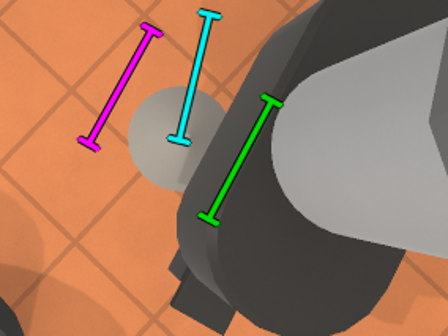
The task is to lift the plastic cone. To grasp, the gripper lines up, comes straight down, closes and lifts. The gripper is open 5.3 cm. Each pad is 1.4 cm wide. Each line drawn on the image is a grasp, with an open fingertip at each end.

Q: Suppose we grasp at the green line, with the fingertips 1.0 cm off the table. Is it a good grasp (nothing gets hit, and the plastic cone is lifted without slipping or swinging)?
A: No
